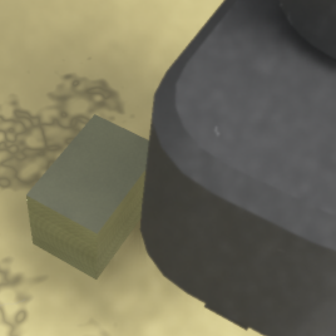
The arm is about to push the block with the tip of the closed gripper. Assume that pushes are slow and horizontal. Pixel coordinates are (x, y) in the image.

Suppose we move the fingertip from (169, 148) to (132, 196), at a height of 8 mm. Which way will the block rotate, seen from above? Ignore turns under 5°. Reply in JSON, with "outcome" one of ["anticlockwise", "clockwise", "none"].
{"outcome": "clockwise"}
